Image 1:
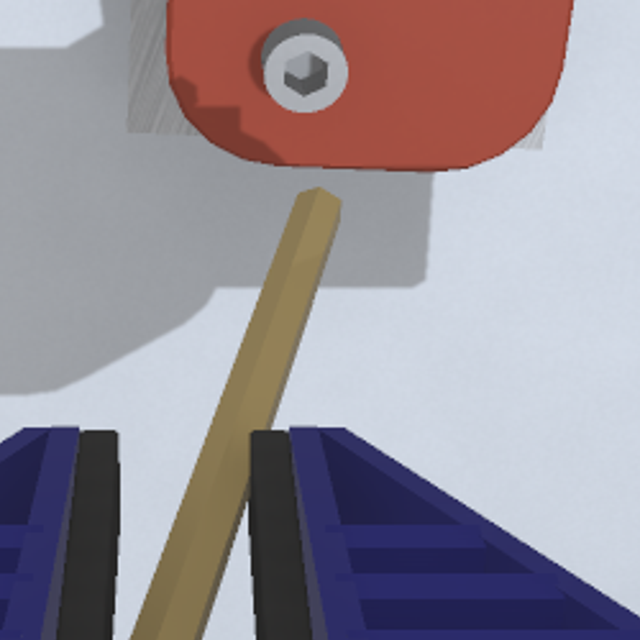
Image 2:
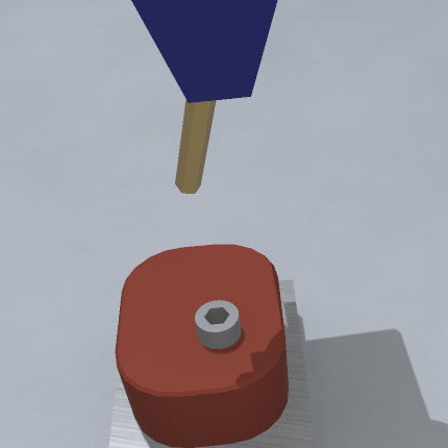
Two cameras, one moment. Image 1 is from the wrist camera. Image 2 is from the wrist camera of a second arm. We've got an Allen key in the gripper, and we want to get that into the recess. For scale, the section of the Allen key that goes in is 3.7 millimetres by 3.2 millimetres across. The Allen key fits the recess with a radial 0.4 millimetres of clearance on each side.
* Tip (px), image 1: [320, 204]
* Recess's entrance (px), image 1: [306, 73]
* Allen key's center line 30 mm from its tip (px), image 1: [205, 528]
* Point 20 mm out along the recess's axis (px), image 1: [326, 163]
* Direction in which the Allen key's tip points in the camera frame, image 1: [0.29, -0.55, 0.78]
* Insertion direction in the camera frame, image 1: [0.00, -0.37, 0.93]
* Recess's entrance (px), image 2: [216, 315]
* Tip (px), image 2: [187, 185]
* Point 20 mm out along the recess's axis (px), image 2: [201, 228]
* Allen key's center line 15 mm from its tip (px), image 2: [199, 112]
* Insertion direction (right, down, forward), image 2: [0.03, 0.70, 0.71]
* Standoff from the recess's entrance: 29 mm
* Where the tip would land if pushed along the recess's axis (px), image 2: [212, 322]
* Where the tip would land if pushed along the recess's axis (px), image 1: [291, 64]
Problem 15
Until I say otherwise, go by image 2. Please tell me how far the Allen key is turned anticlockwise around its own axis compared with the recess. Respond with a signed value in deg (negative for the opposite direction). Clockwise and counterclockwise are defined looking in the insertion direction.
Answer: +2.6
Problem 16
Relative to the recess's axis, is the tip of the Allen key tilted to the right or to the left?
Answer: Left
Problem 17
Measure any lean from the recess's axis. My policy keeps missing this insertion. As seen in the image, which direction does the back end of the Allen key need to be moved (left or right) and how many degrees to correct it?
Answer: Left, 11.7 degrees
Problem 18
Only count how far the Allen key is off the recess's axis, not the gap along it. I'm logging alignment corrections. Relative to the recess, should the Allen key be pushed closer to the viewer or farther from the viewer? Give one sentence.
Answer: It should be pushed farther from the viewer.
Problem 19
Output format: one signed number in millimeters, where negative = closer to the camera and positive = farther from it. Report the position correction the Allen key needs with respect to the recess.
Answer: 1
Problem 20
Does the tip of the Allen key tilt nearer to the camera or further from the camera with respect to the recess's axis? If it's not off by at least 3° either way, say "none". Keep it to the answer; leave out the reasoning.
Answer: Further
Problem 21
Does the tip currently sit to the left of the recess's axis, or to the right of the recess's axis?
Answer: Left
